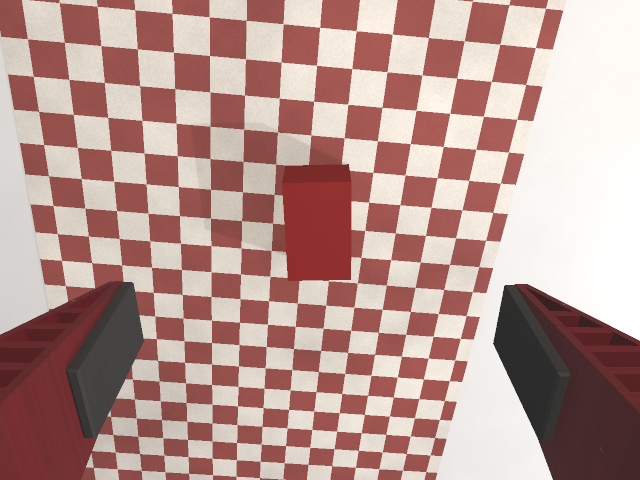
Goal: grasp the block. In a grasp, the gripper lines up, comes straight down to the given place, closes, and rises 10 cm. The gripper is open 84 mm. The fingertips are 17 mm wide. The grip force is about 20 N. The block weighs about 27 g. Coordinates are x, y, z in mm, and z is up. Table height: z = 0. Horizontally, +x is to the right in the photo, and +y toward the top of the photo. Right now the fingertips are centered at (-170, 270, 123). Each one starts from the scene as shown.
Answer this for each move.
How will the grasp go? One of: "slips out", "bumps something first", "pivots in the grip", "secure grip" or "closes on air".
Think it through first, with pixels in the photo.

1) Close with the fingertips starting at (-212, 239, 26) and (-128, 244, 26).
Open fingertips: (221, 243) and (419, 233)
Their height above the table: 26 mm
Way in: clear.
Between the pads: nothing. They close 4 mm short of it.
Answer: closes on air

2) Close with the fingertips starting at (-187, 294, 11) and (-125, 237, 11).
Open fingertips: (276, 105) and (417, 231)
Their height above the table: 11 mm
Way in: clear.
The fingers overlap it by 11 mm from their tips.
They meet a corner or a slope.
That's too steep for friction to hold.
Answer: slips out

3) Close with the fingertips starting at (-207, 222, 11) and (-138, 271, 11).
Open fingertips: (240, 259) and (394, 160)
Their height above the table: 11 mm
Way in: clear.
The fingers overlap it by 12 mm from their tips.
Width at the pads: 43 mm
Once gripped, the pads press on it head-on.
Weight: about 27 g
Center of mass: (318, 222), 6 mm horizontally from the middle of where it's gripped
The pads can hold that.
Answer: secure grip

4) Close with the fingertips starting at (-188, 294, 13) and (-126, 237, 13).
Open fingertips: (274, 107) and (417, 233)
Their height above the table: 13 mm
Way in: clear.
The fingers overlap it by 9 mm from their tips.
They meet a corner or a slope.
That's too steep for friction to hold.
Answer: slips out

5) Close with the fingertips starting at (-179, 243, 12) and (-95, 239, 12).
Open fingertips: (299, 219) and (485, 229)
Their height above the table: 12 mm
Way in: a finger hits the block at (293, 246).
Answer: bumps something first

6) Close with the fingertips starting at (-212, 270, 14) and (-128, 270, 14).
Open fingertips: (220, 164) and (419, 165)
Their height above the table: 14 mm
Way in: clear.
The fingers overlap it by 8 mm from their tips.
Width at the pads: 28 mm
Once gripped, the pads press on it head-on.
Weight: about 27 g
Center of mass: (318, 222), 23 mm horizontally from the middle of where it's gripped
The pads can hold that.
Answer: secure grip
